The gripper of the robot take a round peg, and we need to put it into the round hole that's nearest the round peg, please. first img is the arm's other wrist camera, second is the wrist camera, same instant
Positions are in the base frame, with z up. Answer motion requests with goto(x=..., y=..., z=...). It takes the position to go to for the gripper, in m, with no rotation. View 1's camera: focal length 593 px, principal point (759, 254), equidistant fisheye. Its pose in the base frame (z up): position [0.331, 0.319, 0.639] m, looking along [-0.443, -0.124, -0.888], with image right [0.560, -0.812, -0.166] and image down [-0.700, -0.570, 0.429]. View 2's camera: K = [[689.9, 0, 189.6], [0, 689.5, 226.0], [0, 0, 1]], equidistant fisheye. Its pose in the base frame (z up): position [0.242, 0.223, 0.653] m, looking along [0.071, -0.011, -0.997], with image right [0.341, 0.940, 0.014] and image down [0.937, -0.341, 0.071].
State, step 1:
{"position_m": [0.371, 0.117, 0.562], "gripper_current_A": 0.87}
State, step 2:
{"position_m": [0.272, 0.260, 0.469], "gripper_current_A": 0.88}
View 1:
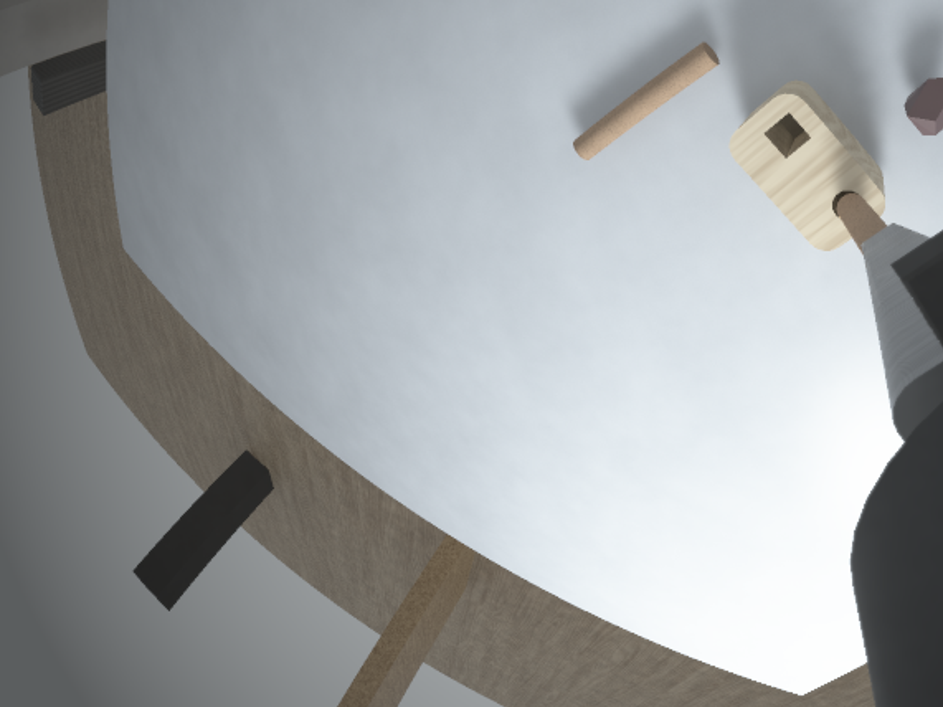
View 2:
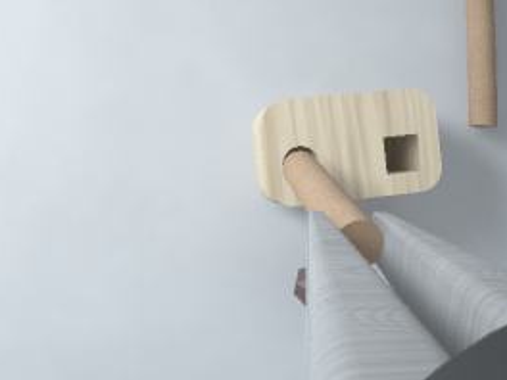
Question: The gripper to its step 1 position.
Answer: goto(x=0.371, y=0.117, z=0.562)
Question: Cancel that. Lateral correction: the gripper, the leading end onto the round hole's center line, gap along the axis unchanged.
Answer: goto(x=0.271, y=0.261, z=0.469)
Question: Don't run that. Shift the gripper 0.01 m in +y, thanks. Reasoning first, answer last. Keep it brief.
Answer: Now at [0.272, 0.260, 0.469]
Move by [0.000, 0.010, 0.000]
x: 0.272 + 0.000 = 0.272
y: 0.260 + 0.010 = 0.270
z: 0.469 + 0.000 = 0.469
So: goto(x=0.272, y=0.270, z=0.469)
